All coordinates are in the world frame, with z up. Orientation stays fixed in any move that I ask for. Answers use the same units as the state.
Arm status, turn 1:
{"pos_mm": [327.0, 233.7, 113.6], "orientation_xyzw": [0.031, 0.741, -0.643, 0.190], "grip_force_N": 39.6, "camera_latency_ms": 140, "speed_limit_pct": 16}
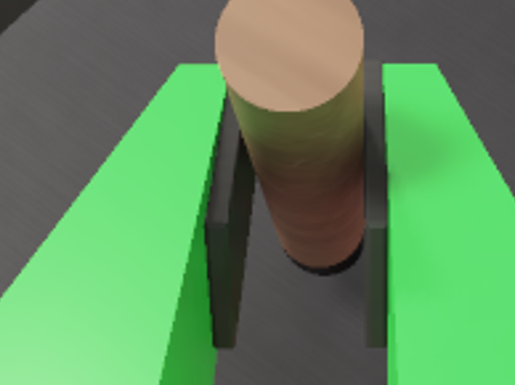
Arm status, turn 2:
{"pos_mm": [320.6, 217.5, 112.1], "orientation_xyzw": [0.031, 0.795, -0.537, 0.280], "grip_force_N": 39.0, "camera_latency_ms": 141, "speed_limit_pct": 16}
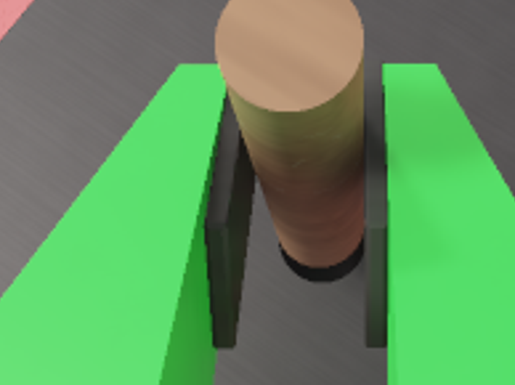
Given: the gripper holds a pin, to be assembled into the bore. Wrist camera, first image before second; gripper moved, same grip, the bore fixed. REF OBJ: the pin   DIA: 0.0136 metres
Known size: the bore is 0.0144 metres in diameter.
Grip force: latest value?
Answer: 39.0 N
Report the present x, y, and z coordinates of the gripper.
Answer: [320.6, 217.5, 112.1]
